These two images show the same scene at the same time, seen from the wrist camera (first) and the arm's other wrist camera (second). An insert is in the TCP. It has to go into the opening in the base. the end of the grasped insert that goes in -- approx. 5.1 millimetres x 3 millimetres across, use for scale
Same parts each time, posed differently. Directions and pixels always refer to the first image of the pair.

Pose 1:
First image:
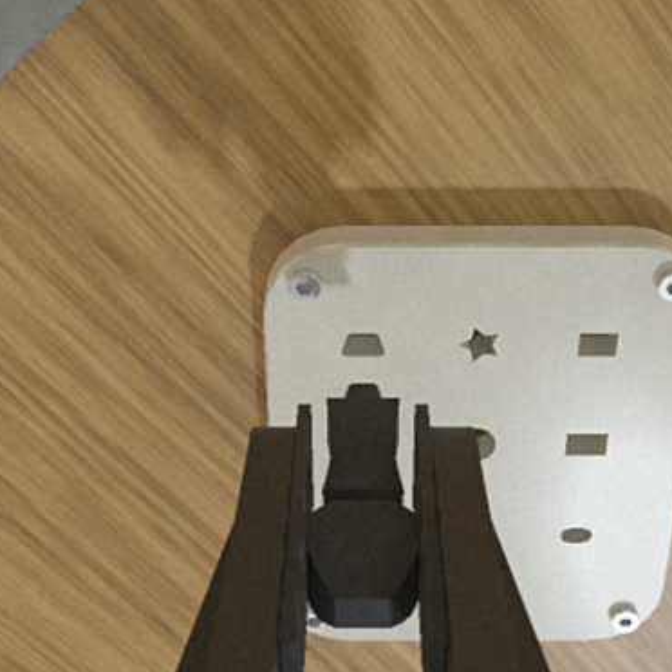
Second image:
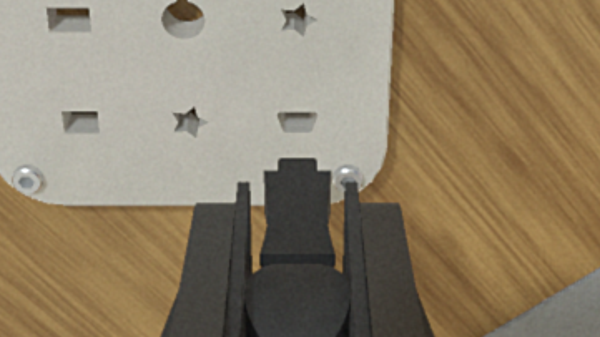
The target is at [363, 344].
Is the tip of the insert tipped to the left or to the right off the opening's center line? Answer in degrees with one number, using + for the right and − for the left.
0

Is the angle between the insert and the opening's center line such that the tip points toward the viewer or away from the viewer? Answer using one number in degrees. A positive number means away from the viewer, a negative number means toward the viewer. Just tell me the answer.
0

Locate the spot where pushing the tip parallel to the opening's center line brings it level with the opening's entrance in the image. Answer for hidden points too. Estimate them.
[363, 344]

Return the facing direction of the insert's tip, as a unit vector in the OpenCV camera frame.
[0.00, -0.44, 0.90]

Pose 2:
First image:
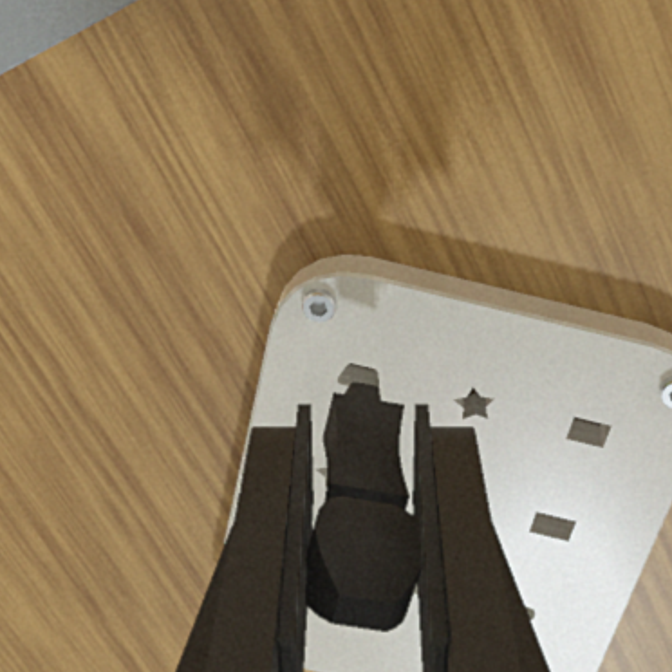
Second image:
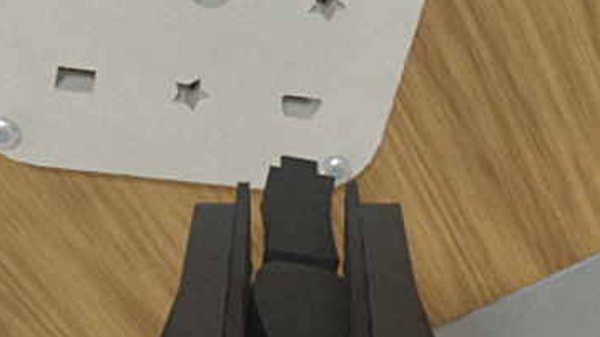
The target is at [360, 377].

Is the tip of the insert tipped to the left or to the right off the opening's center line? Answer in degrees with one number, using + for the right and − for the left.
-6

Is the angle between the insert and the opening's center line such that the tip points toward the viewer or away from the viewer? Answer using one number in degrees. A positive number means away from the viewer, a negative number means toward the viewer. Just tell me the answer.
-1

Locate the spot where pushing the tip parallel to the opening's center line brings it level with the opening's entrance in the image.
[369, 355]

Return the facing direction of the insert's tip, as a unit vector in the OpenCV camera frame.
[0.00, -0.44, 0.90]

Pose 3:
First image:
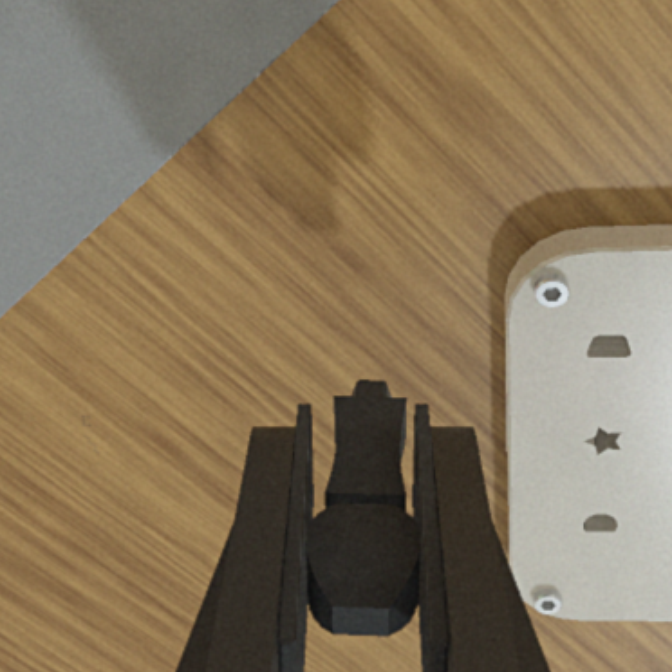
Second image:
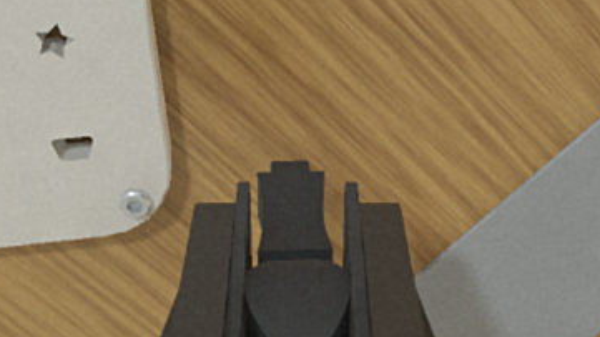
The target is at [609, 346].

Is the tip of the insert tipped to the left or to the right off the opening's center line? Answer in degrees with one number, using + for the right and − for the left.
-2

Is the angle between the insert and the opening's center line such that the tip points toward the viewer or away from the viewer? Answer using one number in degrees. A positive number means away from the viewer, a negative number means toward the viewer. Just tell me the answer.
2

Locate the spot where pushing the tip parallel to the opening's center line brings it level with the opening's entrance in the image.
[375, 341]

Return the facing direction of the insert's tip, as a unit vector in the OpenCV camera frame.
[0.04, -0.49, 0.87]

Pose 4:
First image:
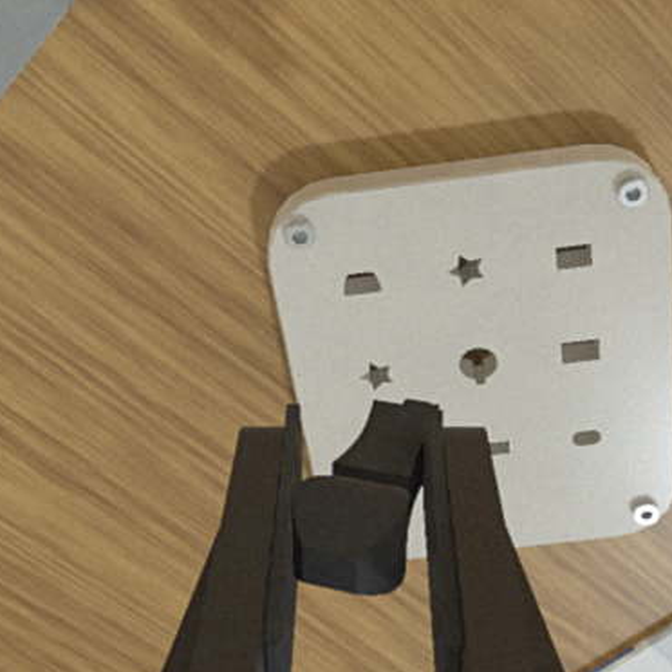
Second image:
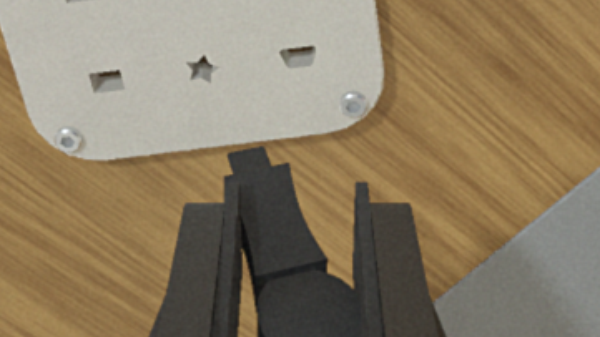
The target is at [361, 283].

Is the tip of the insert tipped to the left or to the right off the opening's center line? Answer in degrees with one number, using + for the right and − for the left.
17

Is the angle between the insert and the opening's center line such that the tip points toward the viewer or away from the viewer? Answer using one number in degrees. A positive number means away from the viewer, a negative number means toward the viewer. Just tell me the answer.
12

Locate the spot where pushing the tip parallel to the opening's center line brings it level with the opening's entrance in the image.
[409, 290]

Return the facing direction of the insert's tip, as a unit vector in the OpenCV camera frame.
[0.29, -0.25, 0.92]
